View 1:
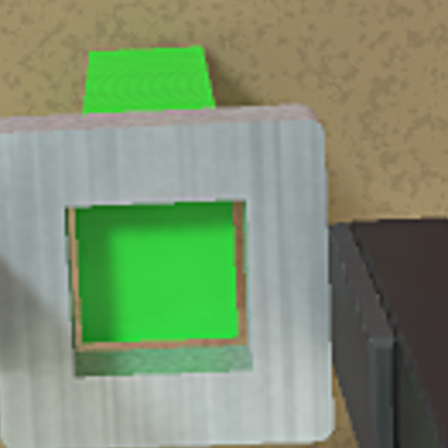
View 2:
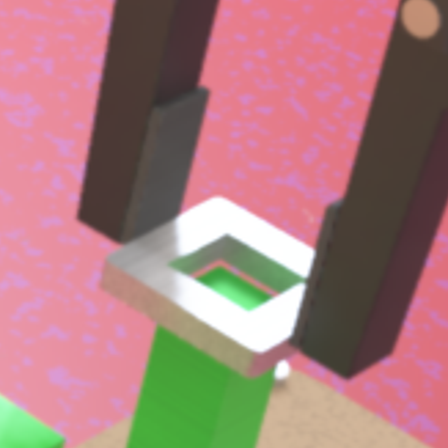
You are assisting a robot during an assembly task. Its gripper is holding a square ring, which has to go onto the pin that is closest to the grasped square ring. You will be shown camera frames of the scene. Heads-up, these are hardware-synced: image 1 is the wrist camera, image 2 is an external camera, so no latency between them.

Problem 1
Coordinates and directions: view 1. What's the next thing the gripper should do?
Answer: It's lined up and straight, so guide it straight on.
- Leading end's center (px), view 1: (158, 266)
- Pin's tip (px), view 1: (156, 266)
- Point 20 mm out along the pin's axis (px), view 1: (161, 389)
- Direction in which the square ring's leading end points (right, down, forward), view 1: [0.04, -0.17, 0.98]
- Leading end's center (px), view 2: (230, 301)
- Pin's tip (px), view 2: (229, 301)
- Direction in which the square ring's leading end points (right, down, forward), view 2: [-0.10, 0.83, 0.54]
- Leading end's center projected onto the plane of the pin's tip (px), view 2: (230, 302)
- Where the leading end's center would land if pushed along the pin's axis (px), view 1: (157, 266)
